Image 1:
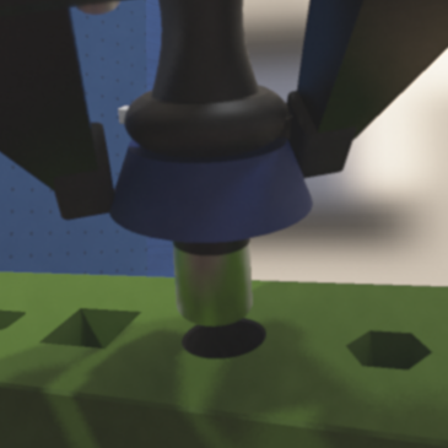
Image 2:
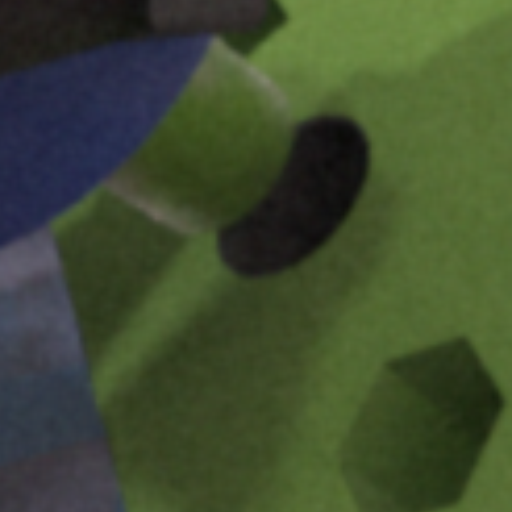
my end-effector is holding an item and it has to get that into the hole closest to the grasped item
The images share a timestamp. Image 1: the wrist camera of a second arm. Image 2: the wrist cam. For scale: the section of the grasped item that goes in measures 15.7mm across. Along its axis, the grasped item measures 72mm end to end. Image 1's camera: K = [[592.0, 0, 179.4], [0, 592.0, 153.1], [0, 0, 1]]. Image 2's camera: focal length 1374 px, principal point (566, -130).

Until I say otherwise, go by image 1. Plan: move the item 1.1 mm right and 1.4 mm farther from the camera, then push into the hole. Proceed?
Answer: No. Tilt the item's back end 5° left and 6° farther from the camera, pivoting on its tip. Then make that move, and guide it straight in.
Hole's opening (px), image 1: (223, 336)
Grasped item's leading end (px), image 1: (214, 306)
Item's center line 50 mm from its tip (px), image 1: (203, 65)
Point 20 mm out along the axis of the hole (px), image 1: (211, 247)
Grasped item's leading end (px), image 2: (227, 157)
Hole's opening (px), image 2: (292, 192)
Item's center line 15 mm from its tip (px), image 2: (117, 79)
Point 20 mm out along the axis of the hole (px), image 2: (156, 70)
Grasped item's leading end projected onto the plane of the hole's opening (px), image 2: (277, 201)
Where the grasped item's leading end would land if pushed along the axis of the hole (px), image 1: (218, 340)
